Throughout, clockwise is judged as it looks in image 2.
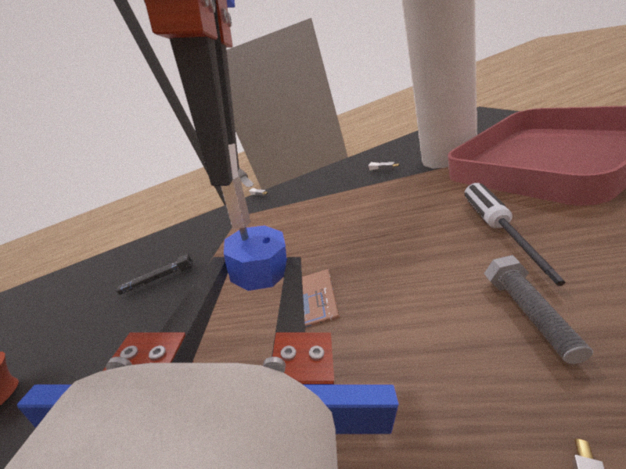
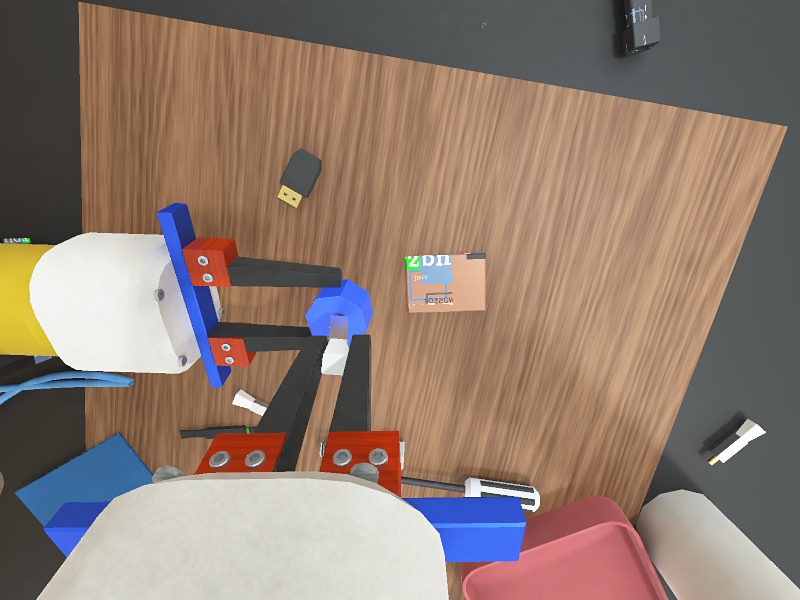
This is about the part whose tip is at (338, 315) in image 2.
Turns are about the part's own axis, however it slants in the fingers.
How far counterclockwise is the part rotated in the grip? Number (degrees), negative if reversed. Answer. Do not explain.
-12
